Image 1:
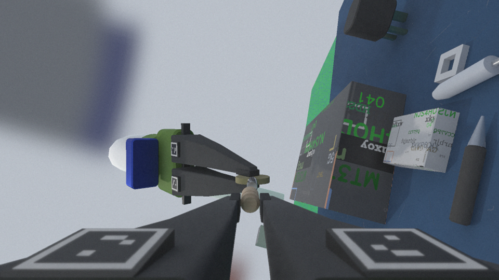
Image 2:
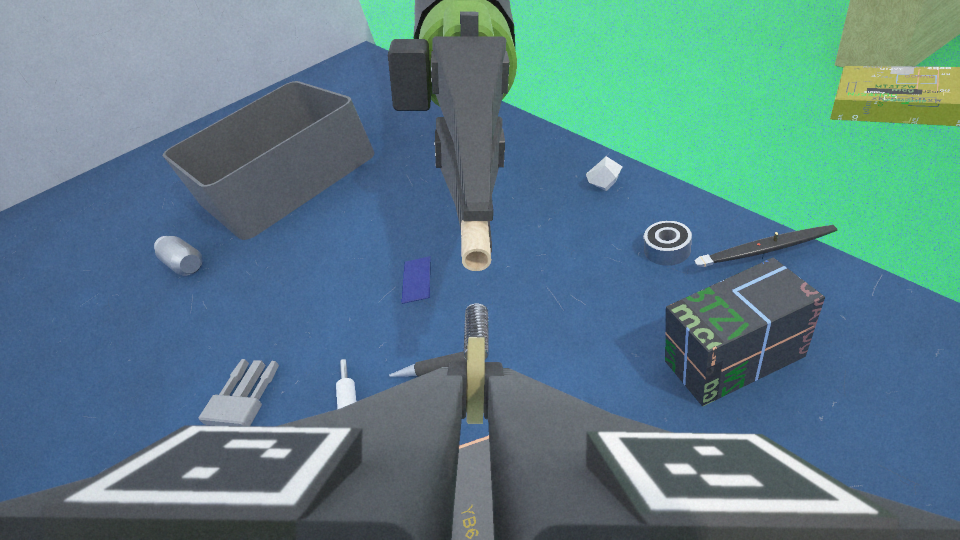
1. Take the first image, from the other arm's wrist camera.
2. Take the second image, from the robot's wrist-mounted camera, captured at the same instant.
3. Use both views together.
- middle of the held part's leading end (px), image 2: [476, 310]
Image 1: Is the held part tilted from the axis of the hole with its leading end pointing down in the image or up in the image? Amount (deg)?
3 deg down
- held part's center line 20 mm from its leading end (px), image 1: [252, 181]
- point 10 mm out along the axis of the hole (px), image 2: [477, 278]
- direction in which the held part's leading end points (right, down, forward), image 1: [-0.02, 0.05, -1.00]
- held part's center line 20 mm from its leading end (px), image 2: [475, 358]
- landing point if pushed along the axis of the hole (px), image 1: [252, 193]
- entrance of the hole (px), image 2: [476, 260]
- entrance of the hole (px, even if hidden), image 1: [250, 194]
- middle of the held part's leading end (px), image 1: [252, 186]
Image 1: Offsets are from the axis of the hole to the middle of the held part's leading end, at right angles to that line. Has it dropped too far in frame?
No
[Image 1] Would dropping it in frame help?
Yes
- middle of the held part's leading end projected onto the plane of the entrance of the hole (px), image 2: [474, 263]
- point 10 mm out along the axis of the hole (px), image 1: [250, 191]
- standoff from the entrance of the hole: 25.0 mm
